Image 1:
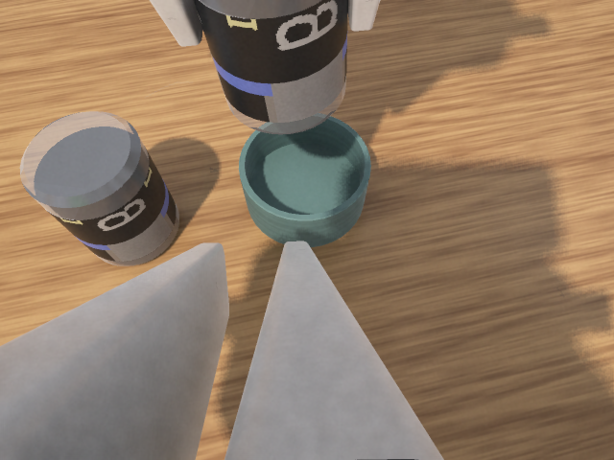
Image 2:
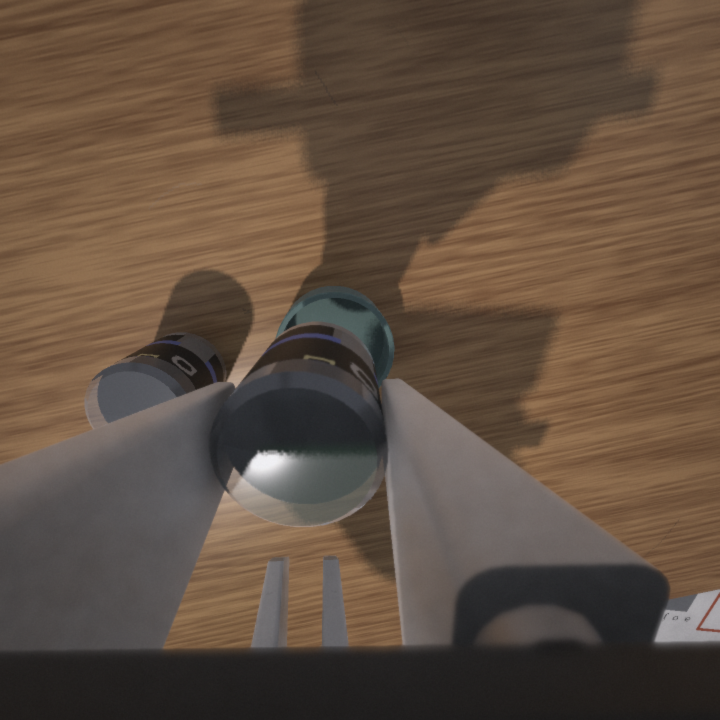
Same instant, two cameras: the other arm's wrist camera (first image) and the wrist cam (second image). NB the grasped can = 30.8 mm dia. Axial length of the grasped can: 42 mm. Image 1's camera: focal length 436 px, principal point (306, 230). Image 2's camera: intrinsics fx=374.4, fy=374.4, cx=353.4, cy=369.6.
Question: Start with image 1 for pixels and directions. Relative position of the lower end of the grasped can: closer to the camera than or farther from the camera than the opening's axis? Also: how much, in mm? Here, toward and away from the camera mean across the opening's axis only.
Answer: 1.9 mm farther

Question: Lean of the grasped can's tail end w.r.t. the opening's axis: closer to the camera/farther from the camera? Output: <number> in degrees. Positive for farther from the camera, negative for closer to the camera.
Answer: 0

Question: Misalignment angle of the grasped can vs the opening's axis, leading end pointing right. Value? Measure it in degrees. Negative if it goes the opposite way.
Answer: +3

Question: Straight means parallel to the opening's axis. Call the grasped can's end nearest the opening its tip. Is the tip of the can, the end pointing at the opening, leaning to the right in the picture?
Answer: Yes
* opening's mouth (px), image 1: (304, 161)
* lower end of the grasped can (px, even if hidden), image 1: (286, 91)
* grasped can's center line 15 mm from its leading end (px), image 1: (279, 44)
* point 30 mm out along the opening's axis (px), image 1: (303, 92)
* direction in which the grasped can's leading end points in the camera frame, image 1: [0.06, 0.44, 0.90]
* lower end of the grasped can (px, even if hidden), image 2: (319, 375)
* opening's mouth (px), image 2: (335, 352)
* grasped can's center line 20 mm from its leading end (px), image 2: (311, 406)
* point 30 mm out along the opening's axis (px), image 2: (336, 383)
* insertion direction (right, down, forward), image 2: [-0.06, -0.32, 0.95]
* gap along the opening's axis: 28.5 mm
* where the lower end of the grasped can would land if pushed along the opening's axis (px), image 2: (321, 348)
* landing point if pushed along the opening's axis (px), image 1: (290, 157)

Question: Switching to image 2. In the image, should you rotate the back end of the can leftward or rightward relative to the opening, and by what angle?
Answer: Rightward, 3°

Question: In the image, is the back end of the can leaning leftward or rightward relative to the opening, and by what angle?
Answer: Leftward, 3°
